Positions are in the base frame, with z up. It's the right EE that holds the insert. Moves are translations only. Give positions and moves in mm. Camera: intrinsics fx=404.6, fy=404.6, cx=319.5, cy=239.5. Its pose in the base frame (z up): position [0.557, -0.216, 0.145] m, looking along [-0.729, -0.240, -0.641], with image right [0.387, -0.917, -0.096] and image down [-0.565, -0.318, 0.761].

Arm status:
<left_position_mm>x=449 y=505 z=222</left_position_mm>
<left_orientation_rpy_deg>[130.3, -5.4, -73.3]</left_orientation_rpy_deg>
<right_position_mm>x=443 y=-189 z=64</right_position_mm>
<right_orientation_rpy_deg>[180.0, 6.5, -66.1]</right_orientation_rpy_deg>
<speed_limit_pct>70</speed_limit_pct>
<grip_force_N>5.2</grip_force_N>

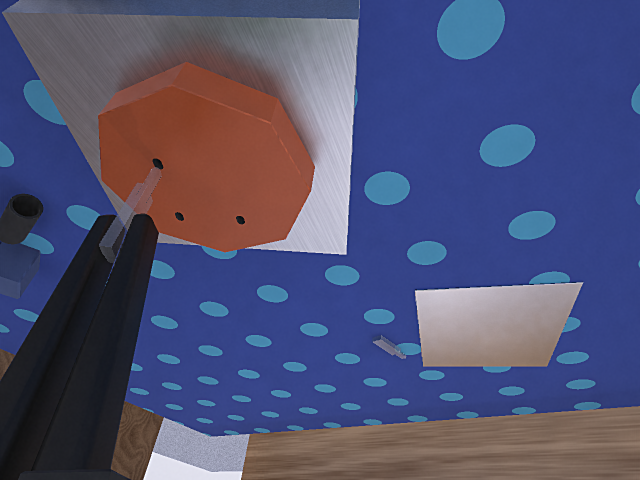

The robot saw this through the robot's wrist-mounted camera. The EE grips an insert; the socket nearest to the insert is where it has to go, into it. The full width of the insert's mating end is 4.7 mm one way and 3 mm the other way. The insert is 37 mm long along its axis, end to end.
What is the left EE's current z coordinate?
222 mm
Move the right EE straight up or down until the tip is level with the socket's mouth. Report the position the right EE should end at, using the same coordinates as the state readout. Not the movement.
x=443 y=-189 z=62
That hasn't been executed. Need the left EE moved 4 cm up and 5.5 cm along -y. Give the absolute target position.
x=449 y=450 z=262
